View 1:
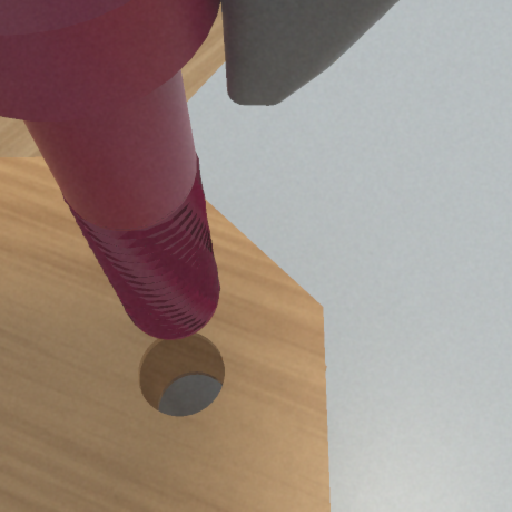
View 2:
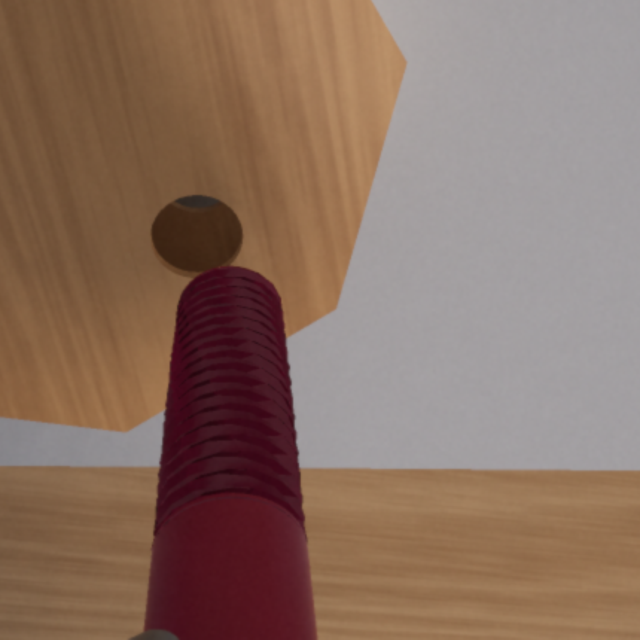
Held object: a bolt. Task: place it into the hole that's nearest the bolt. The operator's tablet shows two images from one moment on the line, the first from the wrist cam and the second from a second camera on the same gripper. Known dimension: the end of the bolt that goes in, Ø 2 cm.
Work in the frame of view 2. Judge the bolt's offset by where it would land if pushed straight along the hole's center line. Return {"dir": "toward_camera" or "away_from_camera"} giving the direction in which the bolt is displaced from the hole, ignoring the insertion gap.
{"dir": "toward_camera"}
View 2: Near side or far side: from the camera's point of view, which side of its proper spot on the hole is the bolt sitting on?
Near side
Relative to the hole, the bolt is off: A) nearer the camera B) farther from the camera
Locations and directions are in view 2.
A
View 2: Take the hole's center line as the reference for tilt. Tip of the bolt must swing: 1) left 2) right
1
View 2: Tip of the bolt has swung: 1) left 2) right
2
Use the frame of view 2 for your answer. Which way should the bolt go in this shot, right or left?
It should go left.
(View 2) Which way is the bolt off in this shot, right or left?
It's off to the right.
